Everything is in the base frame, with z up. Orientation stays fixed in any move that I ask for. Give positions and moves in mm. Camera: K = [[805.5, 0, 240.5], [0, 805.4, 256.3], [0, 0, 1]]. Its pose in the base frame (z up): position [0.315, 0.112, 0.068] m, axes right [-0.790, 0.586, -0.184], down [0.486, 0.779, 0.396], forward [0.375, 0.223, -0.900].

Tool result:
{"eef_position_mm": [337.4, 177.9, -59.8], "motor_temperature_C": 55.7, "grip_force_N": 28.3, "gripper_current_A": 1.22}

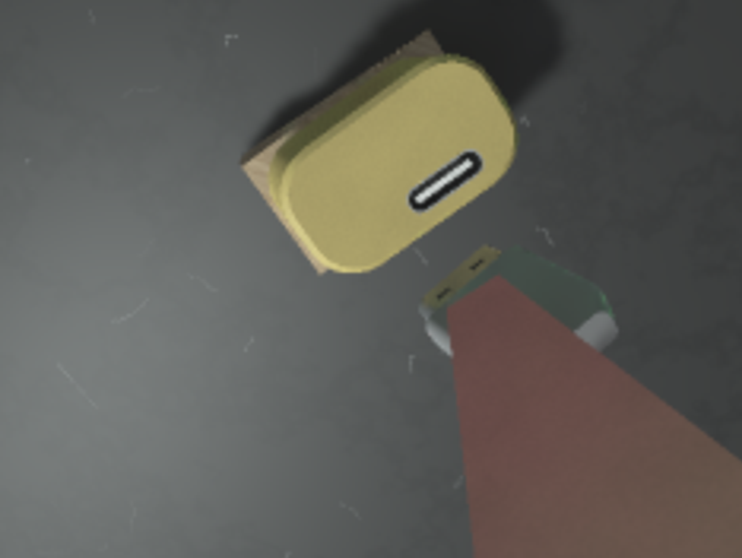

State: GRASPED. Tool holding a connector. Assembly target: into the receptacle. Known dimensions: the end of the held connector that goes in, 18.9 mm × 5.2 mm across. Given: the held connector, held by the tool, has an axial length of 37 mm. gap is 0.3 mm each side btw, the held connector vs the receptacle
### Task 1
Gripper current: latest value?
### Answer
1.22 A
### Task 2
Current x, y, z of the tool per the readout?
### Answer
[337.4, 177.9, -59.8]
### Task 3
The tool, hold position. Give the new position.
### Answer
[337.4, 177.9, -59.8]
